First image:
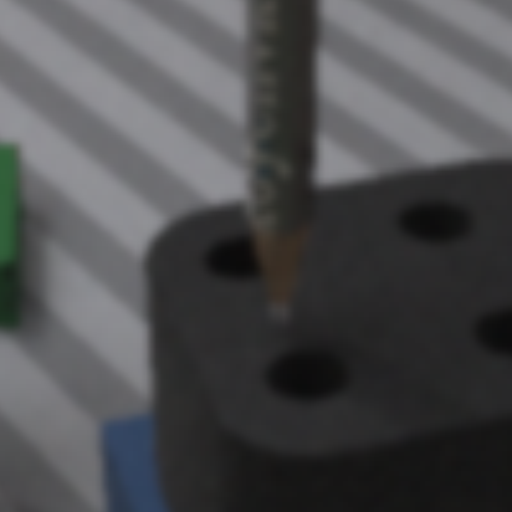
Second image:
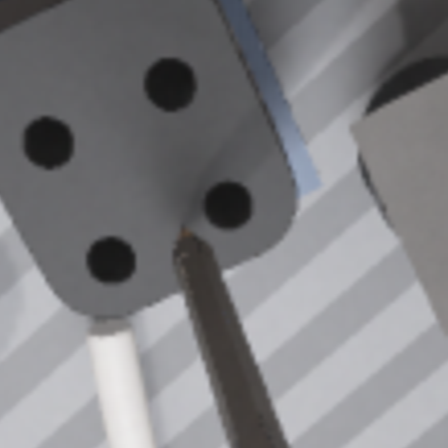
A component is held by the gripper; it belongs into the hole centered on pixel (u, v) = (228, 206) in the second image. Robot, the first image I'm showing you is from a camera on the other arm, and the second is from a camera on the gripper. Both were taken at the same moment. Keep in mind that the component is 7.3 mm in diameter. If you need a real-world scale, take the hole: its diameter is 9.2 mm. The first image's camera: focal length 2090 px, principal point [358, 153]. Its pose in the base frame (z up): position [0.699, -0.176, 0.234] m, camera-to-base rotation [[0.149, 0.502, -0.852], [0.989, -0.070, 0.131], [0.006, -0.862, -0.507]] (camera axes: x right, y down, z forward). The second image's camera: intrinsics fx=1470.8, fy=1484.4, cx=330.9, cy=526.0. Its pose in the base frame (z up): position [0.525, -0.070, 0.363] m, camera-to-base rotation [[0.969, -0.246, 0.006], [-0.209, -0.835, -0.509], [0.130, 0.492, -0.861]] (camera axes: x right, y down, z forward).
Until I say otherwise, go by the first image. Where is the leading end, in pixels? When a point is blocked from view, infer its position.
[279, 325]
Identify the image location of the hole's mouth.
[307, 375]
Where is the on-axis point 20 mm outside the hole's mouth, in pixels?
[306, 213]
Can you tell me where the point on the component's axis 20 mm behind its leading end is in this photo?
[281, 174]
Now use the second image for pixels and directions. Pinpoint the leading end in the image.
[182, 228]
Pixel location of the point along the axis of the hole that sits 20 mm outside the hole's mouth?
[236, 242]
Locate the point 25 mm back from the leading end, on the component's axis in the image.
[198, 272]
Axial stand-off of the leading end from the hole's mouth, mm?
0.2 mm
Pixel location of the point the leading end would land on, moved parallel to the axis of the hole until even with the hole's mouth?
[182, 228]
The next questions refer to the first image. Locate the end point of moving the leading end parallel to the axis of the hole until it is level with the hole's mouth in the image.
[279, 327]
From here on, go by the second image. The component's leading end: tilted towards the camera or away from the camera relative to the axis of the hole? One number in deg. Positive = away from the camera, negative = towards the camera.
1
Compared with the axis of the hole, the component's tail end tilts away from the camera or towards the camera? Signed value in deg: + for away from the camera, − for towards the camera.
-1
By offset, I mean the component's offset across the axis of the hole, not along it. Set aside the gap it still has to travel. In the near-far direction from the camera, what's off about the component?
It's too far from the camera.
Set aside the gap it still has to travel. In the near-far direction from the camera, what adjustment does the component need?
Move it nearer the camera.
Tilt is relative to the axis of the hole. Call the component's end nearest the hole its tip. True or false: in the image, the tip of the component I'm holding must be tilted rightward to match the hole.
True
